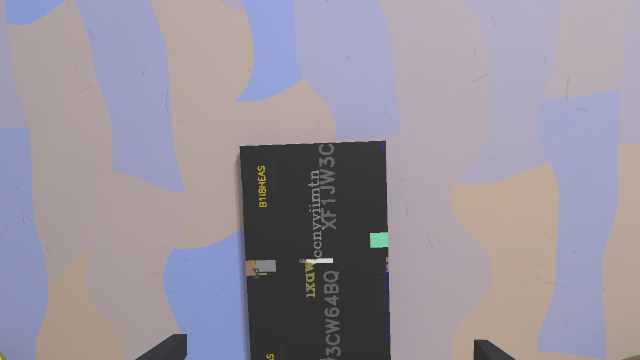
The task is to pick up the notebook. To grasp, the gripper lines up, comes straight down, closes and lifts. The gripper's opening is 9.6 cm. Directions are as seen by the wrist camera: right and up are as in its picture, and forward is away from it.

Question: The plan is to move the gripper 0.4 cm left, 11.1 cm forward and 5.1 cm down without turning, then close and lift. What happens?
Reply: It's held firmly, and lifts cleanly.
